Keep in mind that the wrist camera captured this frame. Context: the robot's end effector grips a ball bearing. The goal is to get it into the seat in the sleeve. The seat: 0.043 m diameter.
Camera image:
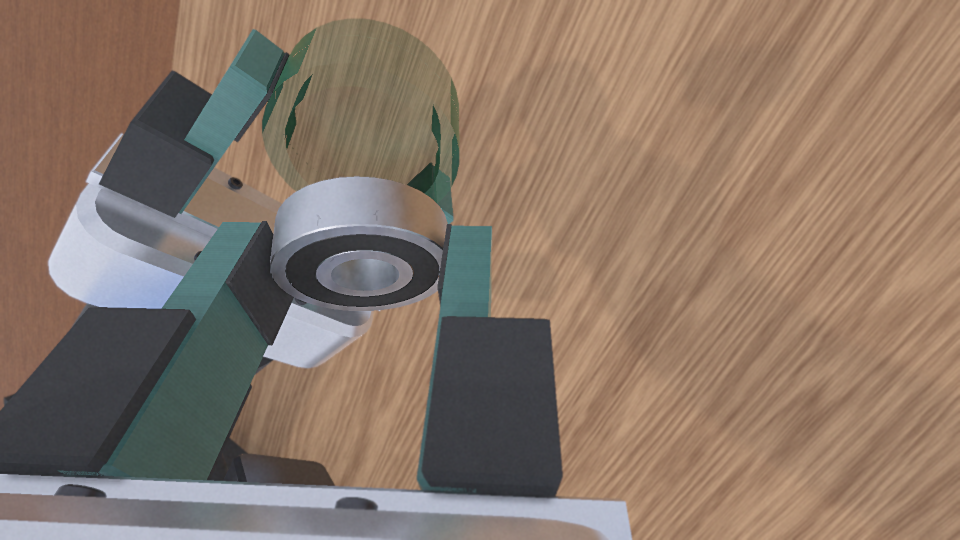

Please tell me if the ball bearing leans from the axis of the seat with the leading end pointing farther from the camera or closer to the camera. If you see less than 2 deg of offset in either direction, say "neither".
closer
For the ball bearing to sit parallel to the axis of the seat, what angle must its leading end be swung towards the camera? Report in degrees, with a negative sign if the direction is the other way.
-6
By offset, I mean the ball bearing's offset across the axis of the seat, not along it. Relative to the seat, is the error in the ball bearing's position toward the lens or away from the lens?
Away from the lens
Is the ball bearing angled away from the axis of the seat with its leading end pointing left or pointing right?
left
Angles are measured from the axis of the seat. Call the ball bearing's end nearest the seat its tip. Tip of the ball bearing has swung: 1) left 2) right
1
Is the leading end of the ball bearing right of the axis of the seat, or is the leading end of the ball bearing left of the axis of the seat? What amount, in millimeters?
right, 3.7 mm
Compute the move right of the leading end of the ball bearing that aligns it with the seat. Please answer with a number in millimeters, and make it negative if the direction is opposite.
-3.7
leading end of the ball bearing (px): x=365, y=232
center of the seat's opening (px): x=364, y=156
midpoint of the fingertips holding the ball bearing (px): x=366, y=257
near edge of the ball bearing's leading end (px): x=378, y=178
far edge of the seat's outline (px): x=356, y=207
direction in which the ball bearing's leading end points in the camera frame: [-0.13, -0.87, 0.48]
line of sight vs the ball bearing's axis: 56 deg
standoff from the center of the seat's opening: 25.9 mm
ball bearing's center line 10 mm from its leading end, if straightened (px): x=360, y=263
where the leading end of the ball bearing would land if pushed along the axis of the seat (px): x=376, y=166
